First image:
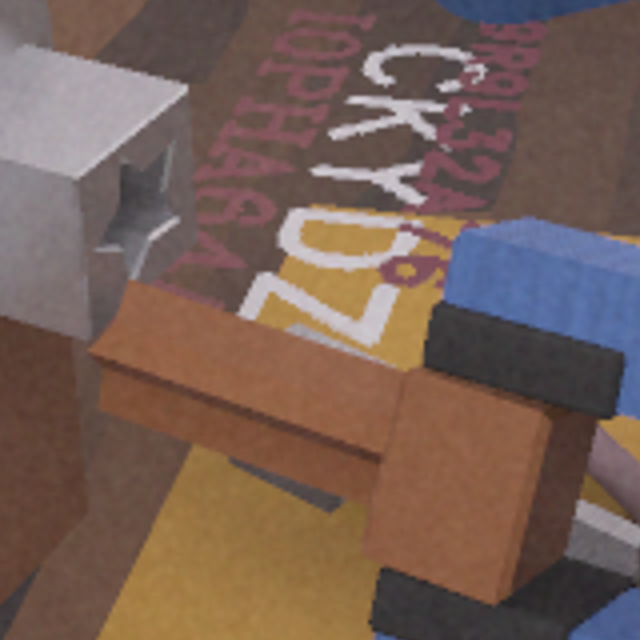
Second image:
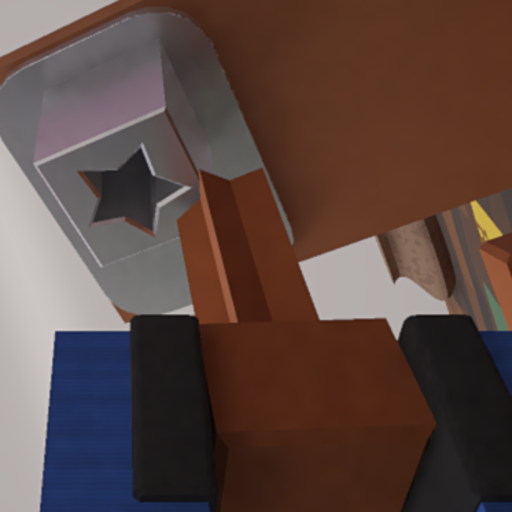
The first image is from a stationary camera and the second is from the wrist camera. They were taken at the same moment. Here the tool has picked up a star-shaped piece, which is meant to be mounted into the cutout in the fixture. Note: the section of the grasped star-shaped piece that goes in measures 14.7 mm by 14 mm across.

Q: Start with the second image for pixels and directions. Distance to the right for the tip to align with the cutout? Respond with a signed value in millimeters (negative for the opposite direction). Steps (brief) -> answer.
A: Tip at (227, 205), cutout at (130, 194)
Gap along the axis ≈ 1.6 mm
Pushed straight in, it lands at (226, 199)
Its miss has a component of 94.3 px to the right
Scale that way ≈ 6.8 px/mm
Offset = 94.3 / 6.8 = 13.9 mm
So: -13.9
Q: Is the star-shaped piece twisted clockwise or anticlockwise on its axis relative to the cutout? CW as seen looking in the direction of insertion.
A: Clockwise
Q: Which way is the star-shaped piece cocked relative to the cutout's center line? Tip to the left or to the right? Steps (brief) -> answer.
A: Tip at (227, 205)
50 mm back along its center line: (308, 489)
If it were straight, that would be at (281, 500)
The difference has a component of 27.1 px to the right
At about 10.39 px/mm, that's 27.1 / 10.39 = 2.6 mm
Its back end leans asin(2.6 / 50) = 3° that way, so its tip points to the left
So: Left
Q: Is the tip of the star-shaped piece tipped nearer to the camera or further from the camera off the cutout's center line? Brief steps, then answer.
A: Tip at (227, 205)
50 mm back along its center line: (308, 489)
If it were straight, that would be at (281, 500)
The difference has a component of 9.0 px nearer to the camera
At about 5.89 px/mm, that's 9.0 / 5.89 = 1.5 mm
Its back end leans asin(1.5 / 50) = 2° that way, so its tip points further from the camera
So: Further
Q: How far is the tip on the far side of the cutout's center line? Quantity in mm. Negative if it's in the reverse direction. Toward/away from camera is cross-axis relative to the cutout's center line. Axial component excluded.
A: 2.7
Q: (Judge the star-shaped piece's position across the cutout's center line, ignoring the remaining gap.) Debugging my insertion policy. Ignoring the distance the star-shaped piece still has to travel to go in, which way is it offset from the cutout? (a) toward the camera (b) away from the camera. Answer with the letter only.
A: b
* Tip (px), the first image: (125, 341)
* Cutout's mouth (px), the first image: (141, 211)
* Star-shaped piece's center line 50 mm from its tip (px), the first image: (542, 486)
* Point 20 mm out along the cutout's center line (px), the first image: (300, 255)
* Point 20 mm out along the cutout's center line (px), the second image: (132, 283)
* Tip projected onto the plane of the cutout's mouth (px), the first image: (113, 337)
